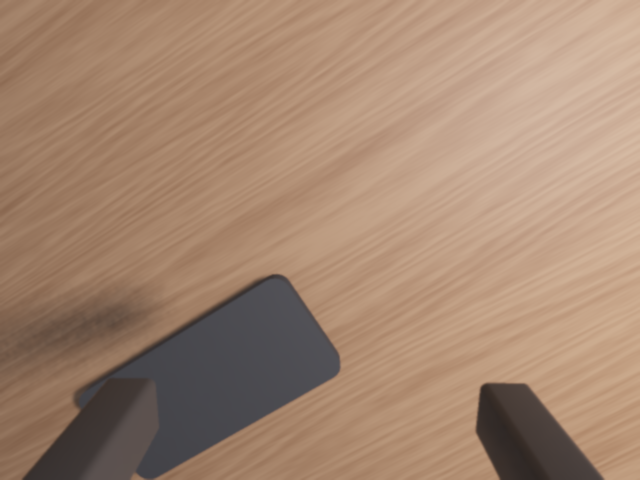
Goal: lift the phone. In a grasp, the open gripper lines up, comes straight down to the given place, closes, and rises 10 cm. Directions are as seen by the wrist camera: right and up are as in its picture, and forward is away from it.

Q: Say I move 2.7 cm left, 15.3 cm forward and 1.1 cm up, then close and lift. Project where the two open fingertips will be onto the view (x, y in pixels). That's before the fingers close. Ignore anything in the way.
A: (207, 284) and (332, 285)

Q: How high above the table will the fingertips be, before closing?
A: 0.6 cm

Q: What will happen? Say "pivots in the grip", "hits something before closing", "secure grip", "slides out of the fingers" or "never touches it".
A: slides out of the fingers
